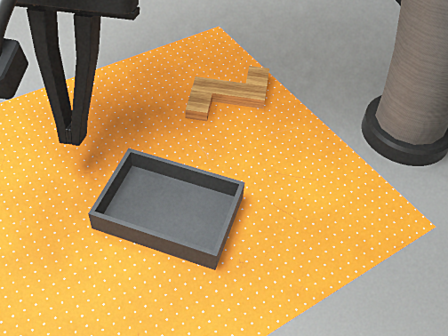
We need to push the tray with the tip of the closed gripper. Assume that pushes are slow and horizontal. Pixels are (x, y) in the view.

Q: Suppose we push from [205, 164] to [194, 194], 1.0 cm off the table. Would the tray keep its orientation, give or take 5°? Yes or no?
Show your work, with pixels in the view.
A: In the view, it goes mostly down.
The center of mass is at [169, 207].
The push's line passes right of the center of mass.
Pushing down, right of the center of mass, turns it clockwise.
Answer: No
